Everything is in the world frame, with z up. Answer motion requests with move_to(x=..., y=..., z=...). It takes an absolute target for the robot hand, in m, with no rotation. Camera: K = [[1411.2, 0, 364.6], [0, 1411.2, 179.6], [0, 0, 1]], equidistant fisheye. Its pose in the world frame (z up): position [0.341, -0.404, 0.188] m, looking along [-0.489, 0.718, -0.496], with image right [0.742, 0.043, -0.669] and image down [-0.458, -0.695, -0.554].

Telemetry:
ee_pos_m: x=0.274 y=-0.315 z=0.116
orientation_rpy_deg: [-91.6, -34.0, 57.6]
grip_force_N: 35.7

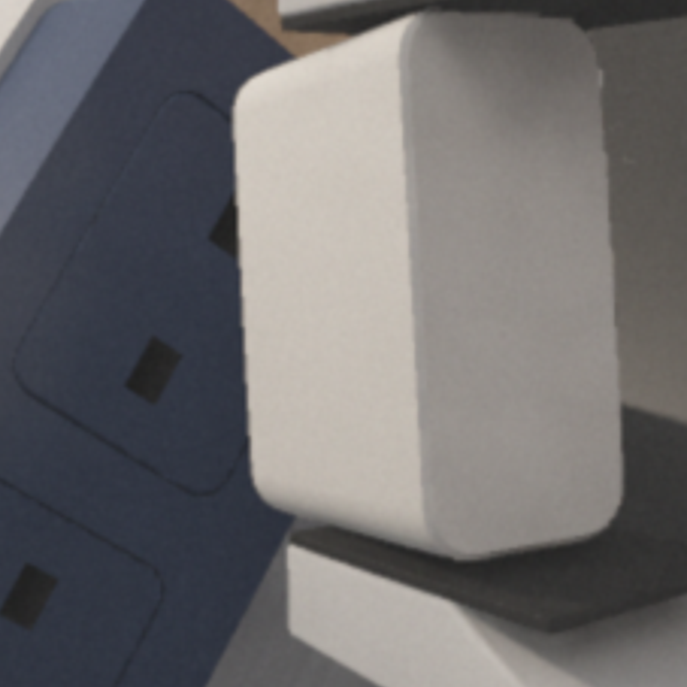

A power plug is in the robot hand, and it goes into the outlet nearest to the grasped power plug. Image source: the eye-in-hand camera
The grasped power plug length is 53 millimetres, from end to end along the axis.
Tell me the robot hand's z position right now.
0.116 m
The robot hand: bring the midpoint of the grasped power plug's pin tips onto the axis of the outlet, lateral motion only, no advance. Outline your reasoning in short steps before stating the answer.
Now at x=0.274 y=-0.315 z=0.116
Move by x=0.000 y=0.001 z=-0.005
x: 0.274 + 0.000 = 0.274
y: -0.315 + 0.001 = -0.314
z: 0.116 - 0.005 = 0.111
So: move_to(x=0.274, y=-0.314, z=0.111)
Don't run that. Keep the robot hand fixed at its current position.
move_to(x=0.274, y=-0.315, z=0.116)
